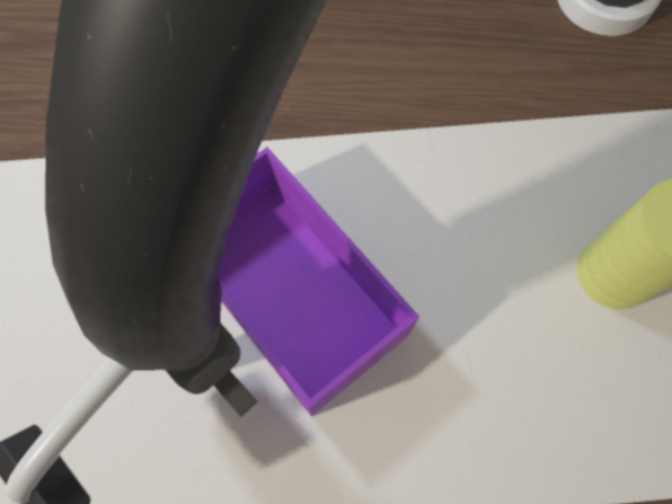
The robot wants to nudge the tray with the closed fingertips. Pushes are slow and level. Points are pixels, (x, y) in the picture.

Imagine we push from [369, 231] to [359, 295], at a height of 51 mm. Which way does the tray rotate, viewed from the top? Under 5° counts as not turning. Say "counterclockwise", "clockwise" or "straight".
clockwise
